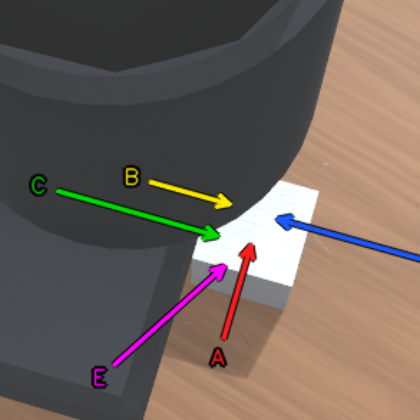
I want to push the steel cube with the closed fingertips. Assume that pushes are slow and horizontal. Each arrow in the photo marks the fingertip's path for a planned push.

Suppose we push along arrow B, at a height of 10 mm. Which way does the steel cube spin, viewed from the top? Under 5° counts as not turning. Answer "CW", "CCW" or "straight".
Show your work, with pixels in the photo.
The push goes from [150, 182] to [229, 204].
In the photo, it goes mostly right.
The center of mass is at [253, 238].
The push's line passes above the center of mass.
Pushing right, above the center of mass, turns it clockwise.
Answer: CW
